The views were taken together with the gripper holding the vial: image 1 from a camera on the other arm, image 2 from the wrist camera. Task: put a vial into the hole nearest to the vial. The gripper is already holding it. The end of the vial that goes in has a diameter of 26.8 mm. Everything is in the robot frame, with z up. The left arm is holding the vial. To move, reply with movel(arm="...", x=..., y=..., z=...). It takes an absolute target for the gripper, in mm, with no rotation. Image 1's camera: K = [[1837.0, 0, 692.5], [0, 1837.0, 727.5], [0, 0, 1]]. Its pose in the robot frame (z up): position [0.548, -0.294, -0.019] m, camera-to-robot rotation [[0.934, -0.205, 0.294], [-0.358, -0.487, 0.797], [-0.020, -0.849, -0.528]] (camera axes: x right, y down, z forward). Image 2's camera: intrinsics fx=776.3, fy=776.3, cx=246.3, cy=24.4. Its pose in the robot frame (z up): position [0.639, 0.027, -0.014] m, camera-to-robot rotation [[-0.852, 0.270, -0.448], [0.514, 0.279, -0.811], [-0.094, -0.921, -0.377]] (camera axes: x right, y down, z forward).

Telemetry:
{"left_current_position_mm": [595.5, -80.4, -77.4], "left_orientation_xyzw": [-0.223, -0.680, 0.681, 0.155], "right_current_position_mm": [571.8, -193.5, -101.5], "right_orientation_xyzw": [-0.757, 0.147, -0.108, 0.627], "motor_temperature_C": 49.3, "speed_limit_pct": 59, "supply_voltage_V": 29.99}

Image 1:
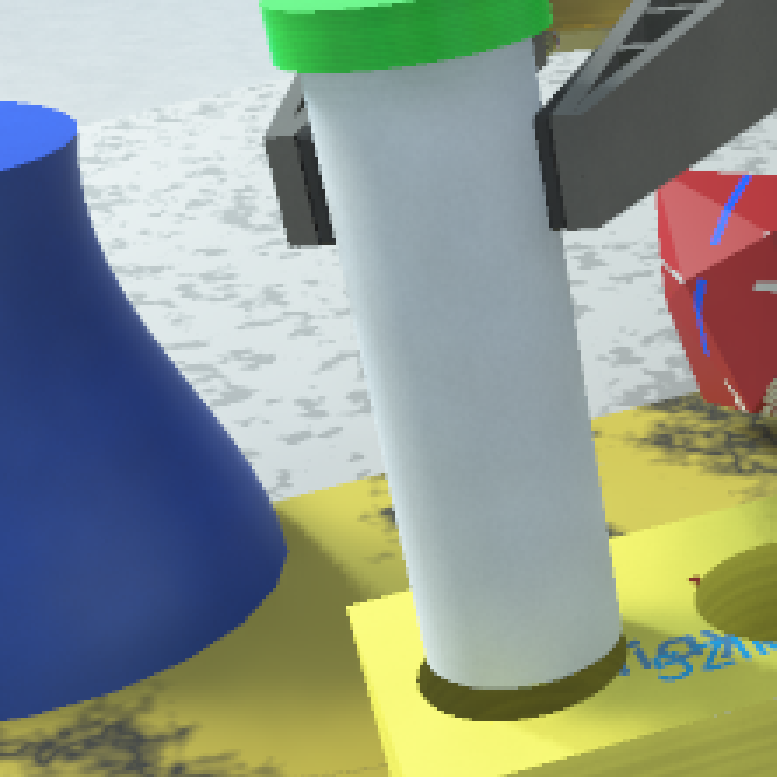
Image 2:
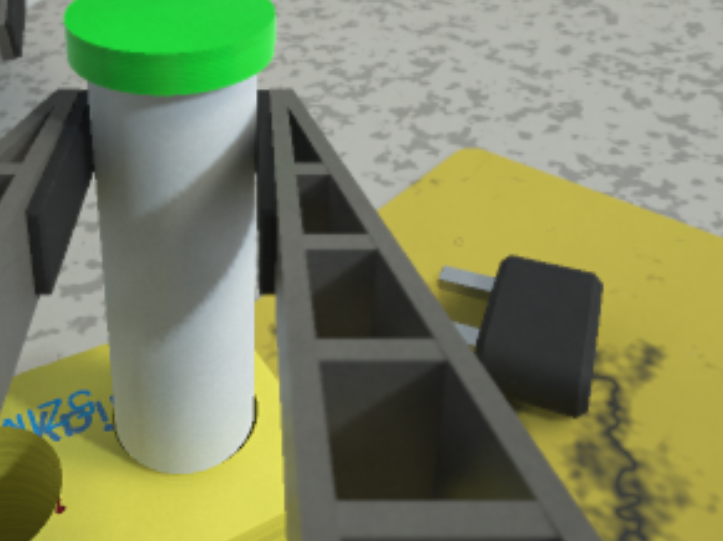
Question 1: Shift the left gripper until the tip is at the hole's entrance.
movel(arm="left", x=594.4, y=-82.5, z=-78.7)
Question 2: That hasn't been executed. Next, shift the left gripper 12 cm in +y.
movel(arm="left", x=595.5, y=39.6, z=-77.4)
